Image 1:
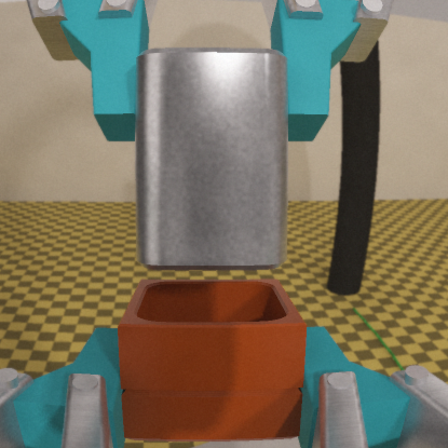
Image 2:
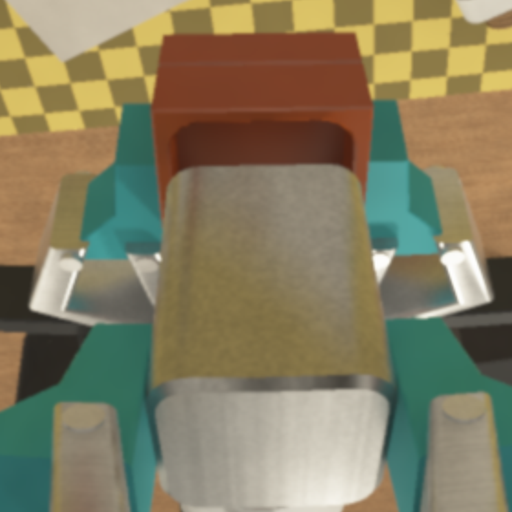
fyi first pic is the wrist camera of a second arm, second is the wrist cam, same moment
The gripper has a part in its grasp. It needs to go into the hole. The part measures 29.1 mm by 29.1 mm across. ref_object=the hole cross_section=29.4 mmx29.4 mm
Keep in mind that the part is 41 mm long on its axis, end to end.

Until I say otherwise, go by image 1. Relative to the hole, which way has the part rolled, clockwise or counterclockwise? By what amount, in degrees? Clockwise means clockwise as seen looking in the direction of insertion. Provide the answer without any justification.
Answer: 0°
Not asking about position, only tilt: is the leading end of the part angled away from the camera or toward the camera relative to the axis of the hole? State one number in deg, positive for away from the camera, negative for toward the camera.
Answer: 0
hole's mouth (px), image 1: [210, 298]
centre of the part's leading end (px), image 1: [210, 256]
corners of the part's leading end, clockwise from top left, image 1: [153, 244], [265, 244], [284, 269], [139, 270]
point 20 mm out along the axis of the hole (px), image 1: [210, 206]
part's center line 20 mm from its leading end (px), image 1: [210, 160]
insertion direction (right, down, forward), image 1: [0.00, 1.00, 0.04]
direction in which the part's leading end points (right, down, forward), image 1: [0.00, 1.00, 0.04]
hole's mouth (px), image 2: [262, 196]
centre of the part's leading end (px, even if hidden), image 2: [264, 234]
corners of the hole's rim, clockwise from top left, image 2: [167, 124], [356, 121], [346, 257], [179, 260]
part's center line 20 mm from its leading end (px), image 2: [267, 330]
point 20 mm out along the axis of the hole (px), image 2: [265, 282]
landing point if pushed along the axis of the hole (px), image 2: [262, 196]
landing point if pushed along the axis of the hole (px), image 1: [210, 298]
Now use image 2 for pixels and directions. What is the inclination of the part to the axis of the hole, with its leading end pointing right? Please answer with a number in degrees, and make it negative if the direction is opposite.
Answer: 0
